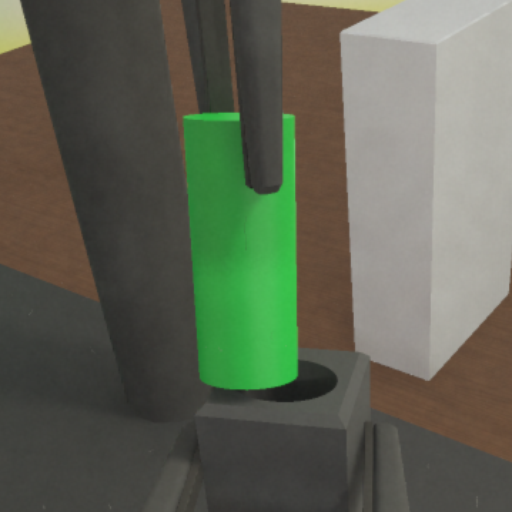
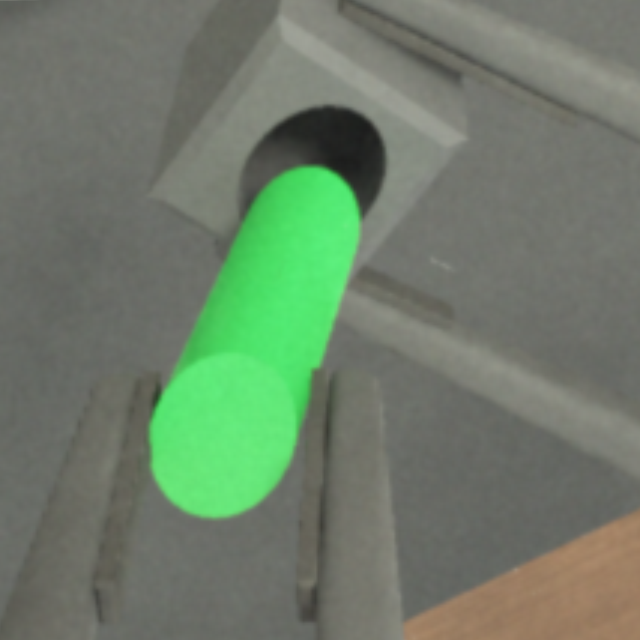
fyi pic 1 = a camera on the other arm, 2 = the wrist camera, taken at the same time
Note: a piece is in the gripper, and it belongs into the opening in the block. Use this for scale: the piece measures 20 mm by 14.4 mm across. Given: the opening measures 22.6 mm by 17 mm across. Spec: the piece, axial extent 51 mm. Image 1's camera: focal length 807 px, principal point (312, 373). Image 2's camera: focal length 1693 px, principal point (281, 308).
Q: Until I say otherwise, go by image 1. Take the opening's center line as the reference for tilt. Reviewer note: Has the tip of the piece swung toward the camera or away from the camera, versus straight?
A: The tip has swung 7° toward the camera.

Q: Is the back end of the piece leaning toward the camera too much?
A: No

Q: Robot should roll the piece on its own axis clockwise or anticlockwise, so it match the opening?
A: clockwise

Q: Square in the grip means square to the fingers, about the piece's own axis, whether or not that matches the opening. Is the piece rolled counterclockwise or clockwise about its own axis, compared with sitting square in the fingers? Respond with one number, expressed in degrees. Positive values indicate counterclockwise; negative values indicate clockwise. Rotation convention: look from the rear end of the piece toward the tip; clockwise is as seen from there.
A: -23

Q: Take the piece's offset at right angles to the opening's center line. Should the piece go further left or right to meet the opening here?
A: right

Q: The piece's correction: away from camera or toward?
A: Away from the camera.

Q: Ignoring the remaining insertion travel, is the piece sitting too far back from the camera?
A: No.
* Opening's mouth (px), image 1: (283, 379)
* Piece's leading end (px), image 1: (248, 375)
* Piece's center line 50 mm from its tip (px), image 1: (239, 119)
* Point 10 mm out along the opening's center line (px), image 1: (280, 336)
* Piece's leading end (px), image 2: (299, 237)
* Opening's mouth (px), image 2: (311, 180)
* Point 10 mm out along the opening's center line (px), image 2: (307, 218)
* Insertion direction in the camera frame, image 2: [0.06, -0.52, 0.85]
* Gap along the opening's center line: 2.2 mm
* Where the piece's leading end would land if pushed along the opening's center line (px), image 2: (300, 229)
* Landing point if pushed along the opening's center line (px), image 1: (249, 384)

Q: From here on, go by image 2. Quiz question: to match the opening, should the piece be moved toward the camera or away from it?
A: Toward it

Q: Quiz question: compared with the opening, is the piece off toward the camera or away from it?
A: Away from it
